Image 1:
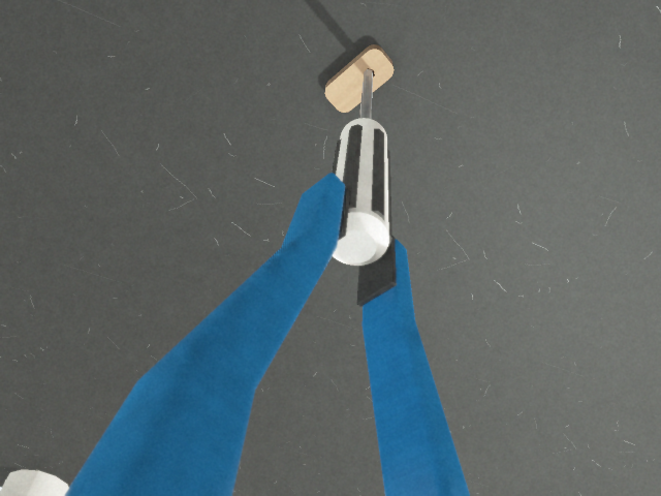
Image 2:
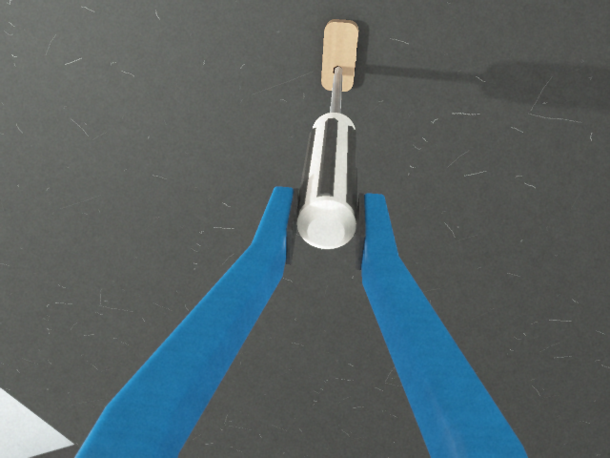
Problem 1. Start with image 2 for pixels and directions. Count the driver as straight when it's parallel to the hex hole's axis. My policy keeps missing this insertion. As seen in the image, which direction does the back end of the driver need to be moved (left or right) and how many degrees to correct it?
Left, 4 degrees
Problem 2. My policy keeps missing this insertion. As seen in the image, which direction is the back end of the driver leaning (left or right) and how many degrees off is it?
Right, 4 degrees
